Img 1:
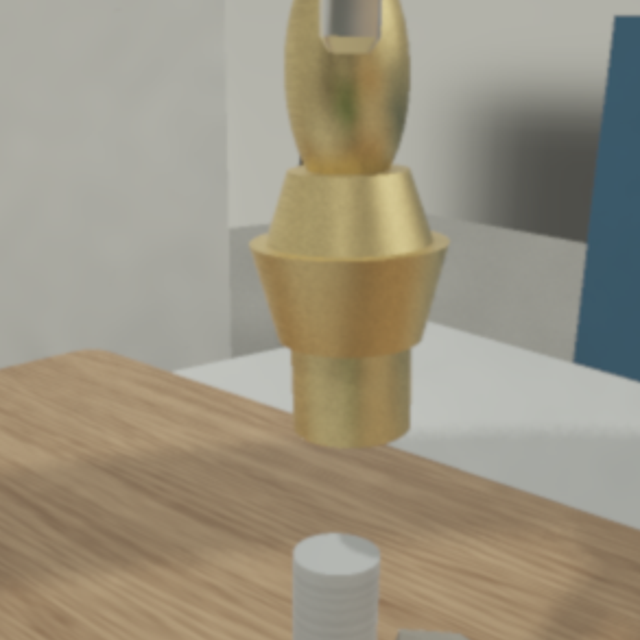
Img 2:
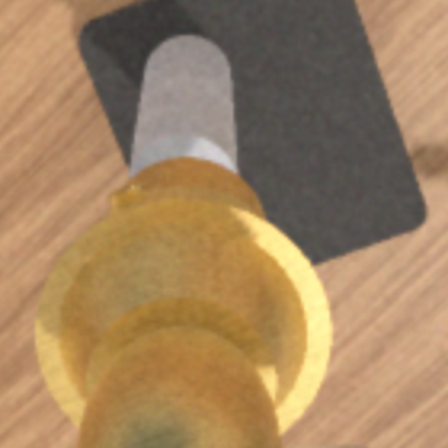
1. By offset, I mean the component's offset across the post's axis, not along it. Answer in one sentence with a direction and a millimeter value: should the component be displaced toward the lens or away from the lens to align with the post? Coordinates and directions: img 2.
It should be displaced 2 mm away from the lens.
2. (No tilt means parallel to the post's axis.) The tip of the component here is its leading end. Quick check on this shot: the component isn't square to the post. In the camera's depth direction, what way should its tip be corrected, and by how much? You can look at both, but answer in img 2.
Away from the camera, 2°
